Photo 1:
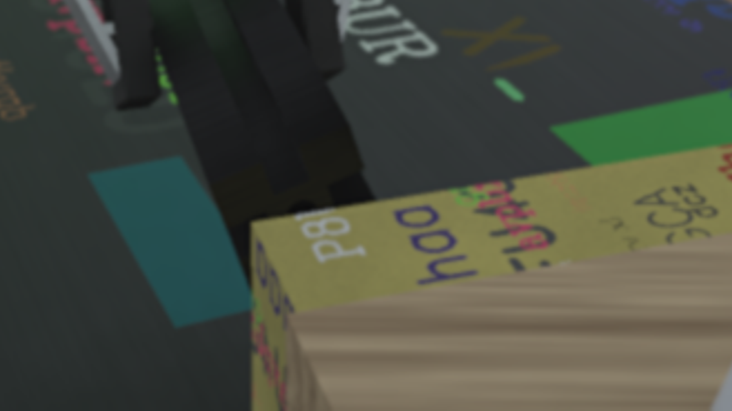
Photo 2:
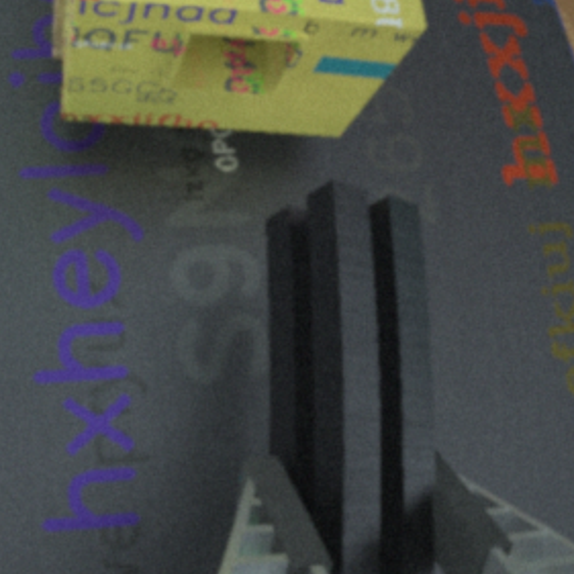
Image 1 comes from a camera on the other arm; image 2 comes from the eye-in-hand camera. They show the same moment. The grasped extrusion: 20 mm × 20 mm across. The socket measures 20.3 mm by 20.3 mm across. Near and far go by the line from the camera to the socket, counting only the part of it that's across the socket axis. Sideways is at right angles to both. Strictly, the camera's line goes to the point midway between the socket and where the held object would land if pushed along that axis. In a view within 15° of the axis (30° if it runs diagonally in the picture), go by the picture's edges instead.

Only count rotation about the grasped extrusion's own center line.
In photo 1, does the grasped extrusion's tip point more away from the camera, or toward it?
Toward
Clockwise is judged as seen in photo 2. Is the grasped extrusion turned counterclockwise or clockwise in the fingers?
Clockwise
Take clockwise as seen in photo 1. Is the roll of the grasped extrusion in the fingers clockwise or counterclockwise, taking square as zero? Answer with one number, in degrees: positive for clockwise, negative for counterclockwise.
-18
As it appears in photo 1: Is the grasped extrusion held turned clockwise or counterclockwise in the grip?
Counterclockwise
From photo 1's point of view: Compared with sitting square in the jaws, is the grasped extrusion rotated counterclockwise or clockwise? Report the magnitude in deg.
Counterclockwise, 18°
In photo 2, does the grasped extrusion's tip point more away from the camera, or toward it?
Away
